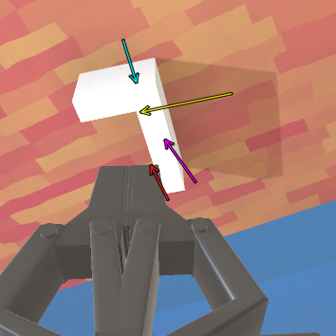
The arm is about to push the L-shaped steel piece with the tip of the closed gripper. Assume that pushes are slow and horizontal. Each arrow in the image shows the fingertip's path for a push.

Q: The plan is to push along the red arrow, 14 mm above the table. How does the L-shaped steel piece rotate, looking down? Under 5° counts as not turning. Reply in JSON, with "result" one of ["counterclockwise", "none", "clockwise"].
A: {"result": "none"}
